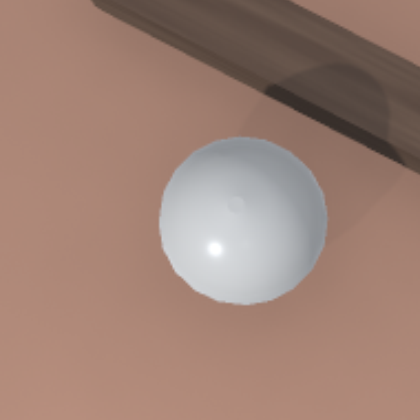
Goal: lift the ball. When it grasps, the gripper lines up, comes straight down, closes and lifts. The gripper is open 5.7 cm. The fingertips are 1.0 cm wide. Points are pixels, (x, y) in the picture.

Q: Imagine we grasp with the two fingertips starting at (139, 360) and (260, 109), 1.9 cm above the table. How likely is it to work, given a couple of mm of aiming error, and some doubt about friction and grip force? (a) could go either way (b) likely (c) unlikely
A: b
